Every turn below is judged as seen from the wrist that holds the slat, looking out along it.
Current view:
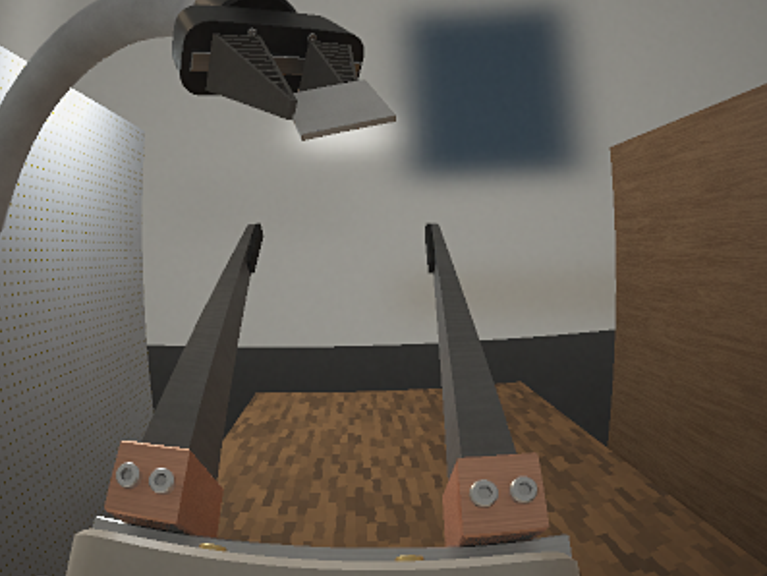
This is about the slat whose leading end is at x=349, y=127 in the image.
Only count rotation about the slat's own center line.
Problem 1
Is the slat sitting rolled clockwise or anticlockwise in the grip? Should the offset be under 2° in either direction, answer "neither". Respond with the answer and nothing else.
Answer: Clockwise
